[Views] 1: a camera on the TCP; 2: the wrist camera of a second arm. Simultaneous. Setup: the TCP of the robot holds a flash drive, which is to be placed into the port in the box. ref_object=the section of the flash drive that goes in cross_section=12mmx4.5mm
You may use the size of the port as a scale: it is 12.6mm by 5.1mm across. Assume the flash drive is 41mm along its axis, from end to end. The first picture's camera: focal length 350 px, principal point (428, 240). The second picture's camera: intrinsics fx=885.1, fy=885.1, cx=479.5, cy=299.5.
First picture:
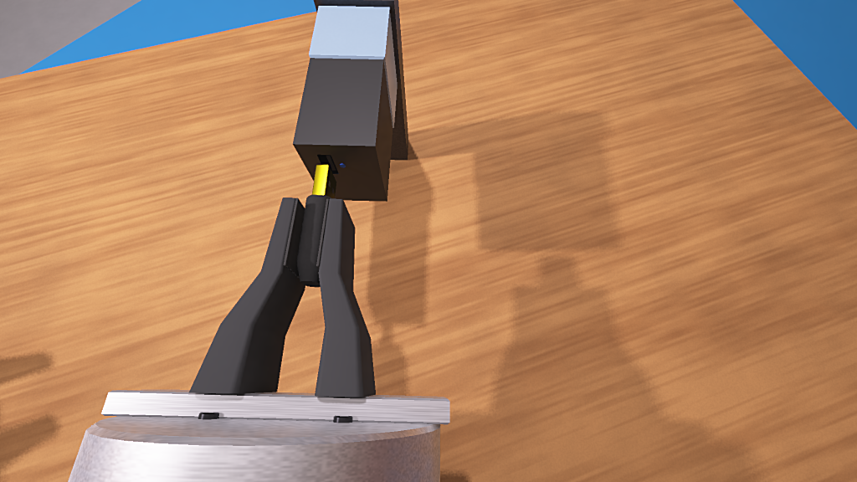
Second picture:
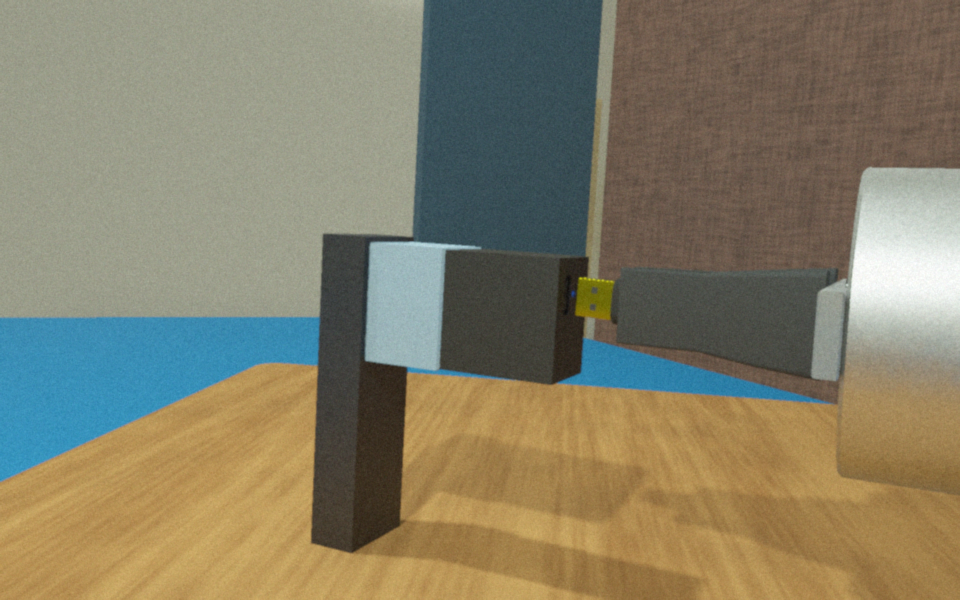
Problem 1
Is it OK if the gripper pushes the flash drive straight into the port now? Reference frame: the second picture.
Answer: Yes. It's lined up and straight, so push it straight in.
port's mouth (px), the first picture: (328, 164)
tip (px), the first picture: (327, 173)
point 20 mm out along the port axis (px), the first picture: (320, 213)
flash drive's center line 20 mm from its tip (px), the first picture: (319, 224)
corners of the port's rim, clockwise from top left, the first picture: (316, 154), (330, 154), (339, 174), (326, 174)
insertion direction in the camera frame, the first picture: [0.02, -0.93, 0.37]
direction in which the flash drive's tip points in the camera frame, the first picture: [0.02, -0.94, 0.34]
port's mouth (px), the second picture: (567, 295)
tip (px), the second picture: (578, 296)
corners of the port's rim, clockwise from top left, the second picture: (565, 275), (571, 275), (568, 314), (563, 315)
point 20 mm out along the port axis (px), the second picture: (628, 301)
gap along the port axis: 3.8 mm
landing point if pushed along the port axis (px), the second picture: (567, 295)
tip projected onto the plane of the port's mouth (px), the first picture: (328, 164)
